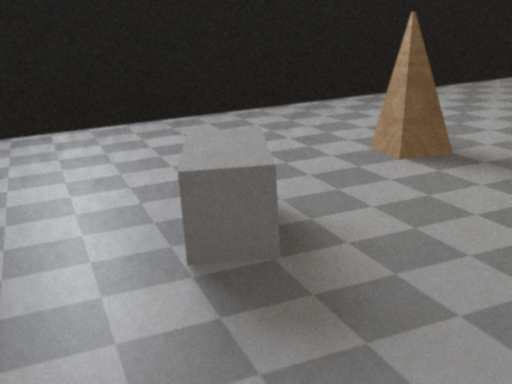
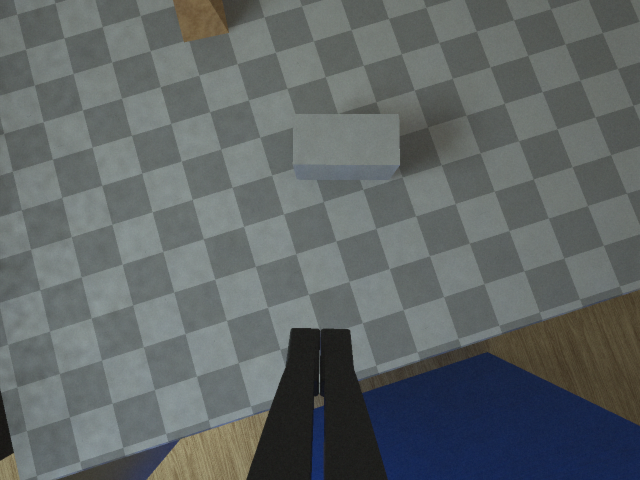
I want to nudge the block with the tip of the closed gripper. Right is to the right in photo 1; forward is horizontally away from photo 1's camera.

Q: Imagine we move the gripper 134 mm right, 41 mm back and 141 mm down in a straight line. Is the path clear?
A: No
